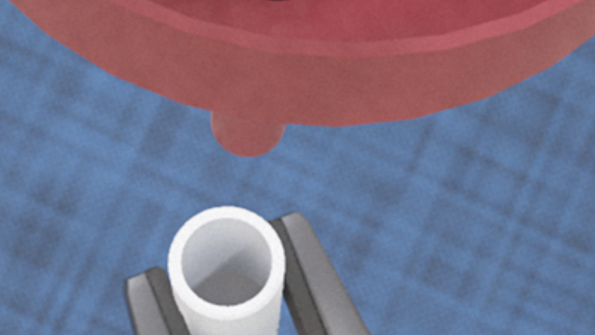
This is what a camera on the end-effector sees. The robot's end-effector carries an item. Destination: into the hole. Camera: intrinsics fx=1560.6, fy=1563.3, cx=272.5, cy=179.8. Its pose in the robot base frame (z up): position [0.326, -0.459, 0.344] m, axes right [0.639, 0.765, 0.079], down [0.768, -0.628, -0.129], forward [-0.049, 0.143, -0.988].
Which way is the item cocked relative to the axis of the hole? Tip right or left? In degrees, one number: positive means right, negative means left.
-3
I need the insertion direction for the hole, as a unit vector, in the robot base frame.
[0.17, -0.06, -0.98]
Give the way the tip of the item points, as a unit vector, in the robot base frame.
[0.14, -0.11, -0.98]
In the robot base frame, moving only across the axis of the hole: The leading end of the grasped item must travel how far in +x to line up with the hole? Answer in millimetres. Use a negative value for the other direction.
3.6
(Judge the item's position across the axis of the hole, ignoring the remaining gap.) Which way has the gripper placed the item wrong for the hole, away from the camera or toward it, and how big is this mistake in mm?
Away from the camera, 6.8 mm.
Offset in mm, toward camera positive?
-6.8 mm
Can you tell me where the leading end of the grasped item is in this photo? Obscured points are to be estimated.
(248, 121)
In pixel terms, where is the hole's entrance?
(226, 261)
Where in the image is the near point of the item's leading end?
(248, 157)
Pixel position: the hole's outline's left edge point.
(180, 262)
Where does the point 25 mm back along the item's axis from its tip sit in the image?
(264, 23)
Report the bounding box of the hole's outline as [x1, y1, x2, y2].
[180, 217, 272, 307]
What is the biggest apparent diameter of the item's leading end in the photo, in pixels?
74 px
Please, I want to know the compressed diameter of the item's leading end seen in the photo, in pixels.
70 px
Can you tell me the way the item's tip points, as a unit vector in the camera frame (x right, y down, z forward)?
[-0.07, 0.30, 0.95]
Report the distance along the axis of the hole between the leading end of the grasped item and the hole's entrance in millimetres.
Can't tell exactly from nearly end-on: about 14 to 33 mm. A side view would settle it.
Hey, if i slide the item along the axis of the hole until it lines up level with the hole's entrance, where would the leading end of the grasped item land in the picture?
(247, 205)
